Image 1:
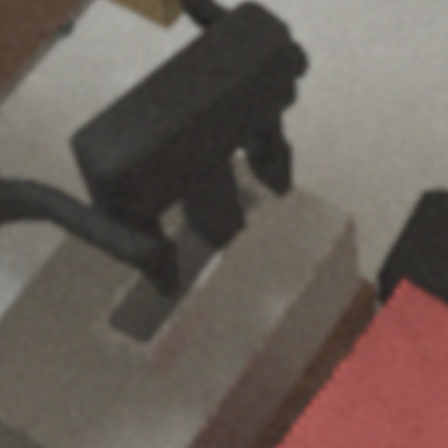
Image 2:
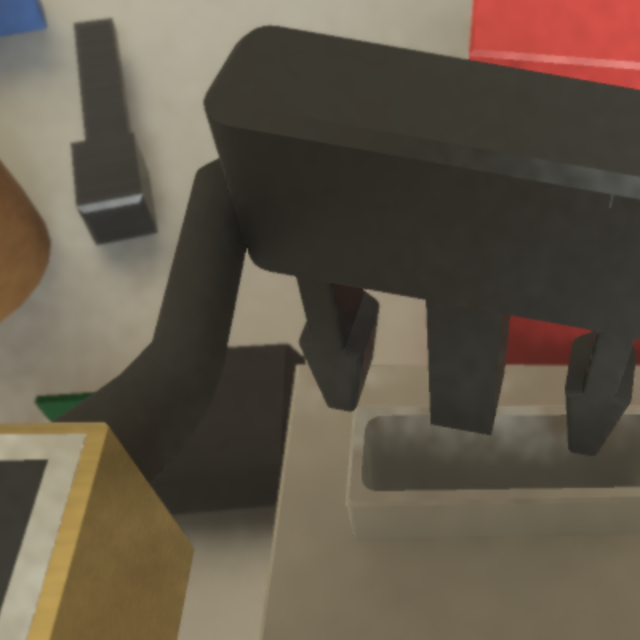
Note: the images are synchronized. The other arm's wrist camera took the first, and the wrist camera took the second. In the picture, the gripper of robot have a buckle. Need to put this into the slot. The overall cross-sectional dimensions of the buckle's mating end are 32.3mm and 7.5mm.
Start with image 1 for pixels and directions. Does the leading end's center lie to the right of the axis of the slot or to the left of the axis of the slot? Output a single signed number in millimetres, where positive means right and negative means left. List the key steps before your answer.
Leading end at (217, 228), slot at (184, 257)
Gap along the axis ≈ 4.7 mm
Pushed straight in, it lands at (220, 242)
Its miss has a component of 39.2 px right
Scale that way ≈ 5.91 px/mm
Offset = 39.2 / 5.91 = 6.6 mm
Answer: +6.6

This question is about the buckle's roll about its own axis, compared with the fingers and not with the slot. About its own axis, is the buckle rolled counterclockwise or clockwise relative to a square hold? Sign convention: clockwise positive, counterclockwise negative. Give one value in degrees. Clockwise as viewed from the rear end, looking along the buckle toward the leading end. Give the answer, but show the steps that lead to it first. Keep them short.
Across its leading end, its midline runs from (152, 284) to (278, 175)
Square in the fingers, that would run from (166, 294) to (264, 166)
So it's rolled about 12° clockwise
Answer: +12

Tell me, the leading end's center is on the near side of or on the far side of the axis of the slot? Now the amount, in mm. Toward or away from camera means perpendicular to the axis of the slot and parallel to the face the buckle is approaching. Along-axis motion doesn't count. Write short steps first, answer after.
Image 1: leading end at (217, 228), slot at (184, 257)
Image 2: leading end at (468, 401), slot at (518, 450)
Let g be the gap along the axis, d the offset away from image 1's camera, and s the offset to the right in image 1
s ≈ 6.6 mm
In image 1 it looks 3.1 mm out along the axis: 0.5 g + 0.87 d - 0.02 s = 3.1
In image 2 it looks 4.2 mm out along the axis: 0.42 g - 0.78 d + 0.45 s = 4.2
Solving: g = 4.8 mm, d = 1.0 mm
Answer: far side, 1.0 mm

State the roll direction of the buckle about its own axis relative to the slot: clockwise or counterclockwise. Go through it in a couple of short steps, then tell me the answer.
Across its leading end, its midline runs from (152, 284) to (278, 175)
Matched to the slot, that would run from (166, 294) to (264, 166)
So it's rolled about 12° clockwise
Answer: clockwise

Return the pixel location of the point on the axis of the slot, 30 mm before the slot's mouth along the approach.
(155, 164)

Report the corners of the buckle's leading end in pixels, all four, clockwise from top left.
(137, 271), (263, 163), (293, 188), (167, 298)

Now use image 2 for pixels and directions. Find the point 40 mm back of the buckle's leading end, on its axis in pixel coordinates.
(478, 128)

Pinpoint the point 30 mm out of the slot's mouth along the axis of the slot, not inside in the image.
(546, 294)

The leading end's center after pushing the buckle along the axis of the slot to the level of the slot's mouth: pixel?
(467, 421)
